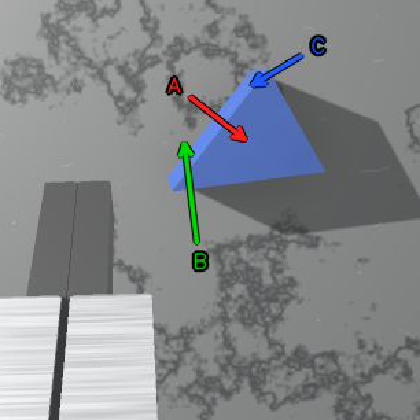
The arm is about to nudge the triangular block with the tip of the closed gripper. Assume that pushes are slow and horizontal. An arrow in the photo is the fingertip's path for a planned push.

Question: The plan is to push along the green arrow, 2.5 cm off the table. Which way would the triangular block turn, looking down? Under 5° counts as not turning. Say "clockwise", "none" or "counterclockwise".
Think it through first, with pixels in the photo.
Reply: The push goes from [196, 242] to [184, 144].
In the photo, it goes mostly up.
The center of mass is at [247, 139].
The push's line passes left of the center of mass.
Pushing up, left of the center of mass, turns it clockwise.
Answer: clockwise
